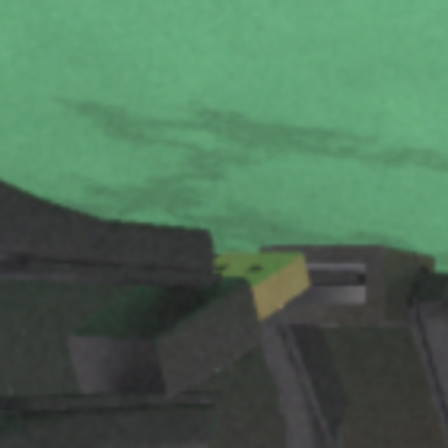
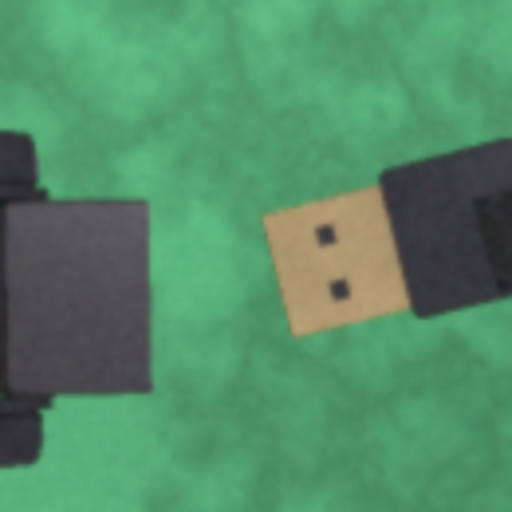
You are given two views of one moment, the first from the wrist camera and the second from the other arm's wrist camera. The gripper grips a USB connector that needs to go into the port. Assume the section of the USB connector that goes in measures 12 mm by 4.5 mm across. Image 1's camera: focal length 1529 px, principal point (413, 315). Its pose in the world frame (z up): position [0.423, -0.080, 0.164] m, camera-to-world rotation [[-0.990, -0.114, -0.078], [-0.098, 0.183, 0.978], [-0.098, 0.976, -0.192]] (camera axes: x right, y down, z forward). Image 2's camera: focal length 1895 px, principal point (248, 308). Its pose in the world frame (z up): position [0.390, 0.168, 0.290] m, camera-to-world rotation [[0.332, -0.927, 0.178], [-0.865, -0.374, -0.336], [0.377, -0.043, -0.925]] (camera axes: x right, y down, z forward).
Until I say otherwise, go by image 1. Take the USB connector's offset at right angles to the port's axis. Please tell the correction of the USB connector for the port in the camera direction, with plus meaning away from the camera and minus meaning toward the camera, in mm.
-1.9 mm
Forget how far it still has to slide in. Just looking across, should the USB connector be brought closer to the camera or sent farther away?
closer
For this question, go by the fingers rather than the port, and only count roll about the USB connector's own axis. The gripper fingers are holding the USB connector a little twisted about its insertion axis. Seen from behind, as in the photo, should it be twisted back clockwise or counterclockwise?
Counterclockwise
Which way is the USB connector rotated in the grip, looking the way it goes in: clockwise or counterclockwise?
clockwise
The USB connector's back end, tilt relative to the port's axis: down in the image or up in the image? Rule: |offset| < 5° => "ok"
Down
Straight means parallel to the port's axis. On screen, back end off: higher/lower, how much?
Lower, 26°
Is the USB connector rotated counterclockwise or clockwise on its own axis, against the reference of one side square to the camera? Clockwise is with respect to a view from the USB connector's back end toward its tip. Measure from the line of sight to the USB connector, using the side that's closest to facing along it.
Clockwise
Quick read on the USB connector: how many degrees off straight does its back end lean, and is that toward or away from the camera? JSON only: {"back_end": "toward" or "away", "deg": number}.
{"back_end": "away", "deg": 11}
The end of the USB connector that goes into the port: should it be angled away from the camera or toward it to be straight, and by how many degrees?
Away from the camera, 11°
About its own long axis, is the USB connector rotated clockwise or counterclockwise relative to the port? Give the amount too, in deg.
Counterclockwise, 1°
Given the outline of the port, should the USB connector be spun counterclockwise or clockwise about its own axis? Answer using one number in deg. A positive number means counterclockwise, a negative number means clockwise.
-1
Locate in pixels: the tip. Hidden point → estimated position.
(267, 268)
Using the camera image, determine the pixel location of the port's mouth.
(320, 284)
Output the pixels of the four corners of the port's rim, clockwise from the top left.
(276, 264), (366, 263), (365, 303), (275, 303)
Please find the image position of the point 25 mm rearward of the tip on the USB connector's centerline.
(142, 350)
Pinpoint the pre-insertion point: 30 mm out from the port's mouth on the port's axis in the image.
(224, 272)
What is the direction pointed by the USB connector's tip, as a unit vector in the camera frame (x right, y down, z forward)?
[0.48, -0.39, 0.78]
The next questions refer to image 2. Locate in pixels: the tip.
(280, 276)
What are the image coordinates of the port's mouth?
(142, 297)
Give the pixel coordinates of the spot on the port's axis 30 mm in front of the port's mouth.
(450, 291)
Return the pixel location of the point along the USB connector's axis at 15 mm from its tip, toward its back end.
(431, 237)
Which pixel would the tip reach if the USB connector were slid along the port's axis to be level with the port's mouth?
(140, 278)
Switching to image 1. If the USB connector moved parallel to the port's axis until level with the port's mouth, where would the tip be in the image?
(308, 274)
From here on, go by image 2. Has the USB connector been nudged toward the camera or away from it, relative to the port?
Away from it
